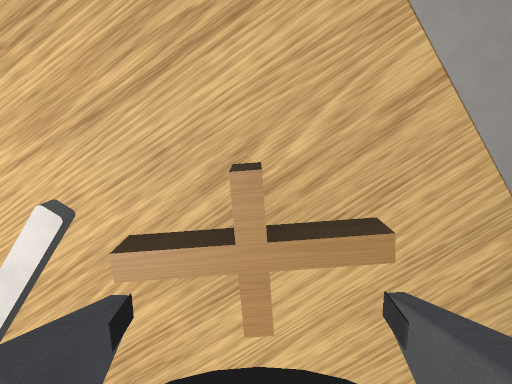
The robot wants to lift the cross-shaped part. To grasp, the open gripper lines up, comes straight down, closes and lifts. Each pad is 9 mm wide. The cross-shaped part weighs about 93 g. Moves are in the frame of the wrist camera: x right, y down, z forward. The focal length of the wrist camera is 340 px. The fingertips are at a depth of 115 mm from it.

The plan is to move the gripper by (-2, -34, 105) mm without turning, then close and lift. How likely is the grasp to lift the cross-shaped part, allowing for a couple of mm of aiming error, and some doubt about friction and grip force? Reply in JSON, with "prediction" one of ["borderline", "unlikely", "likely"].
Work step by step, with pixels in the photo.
Open fingertips: (188, 199) and (319, 197)
Their height above the table: 6 mm
Way in: clear.
The fingers overlap it by 26 mm from their tips.
Width at the pads: 18 mm
Once gripped, the pads press on it head-on.
Weight: about 93 g
Center of mass: (252, 248), 30 mm horizontally from the middle of where it's gripped
The pads can hold that.
Answer: {"prediction": "likely"}

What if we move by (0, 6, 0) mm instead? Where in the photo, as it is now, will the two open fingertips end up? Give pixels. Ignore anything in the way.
(132, 322) and (383, 320)

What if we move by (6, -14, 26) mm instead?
(170, 252) and (375, 250)

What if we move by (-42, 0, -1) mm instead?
(7, 306) and (259, 304)

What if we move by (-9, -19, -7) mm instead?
(97, 254) and (364, 252)
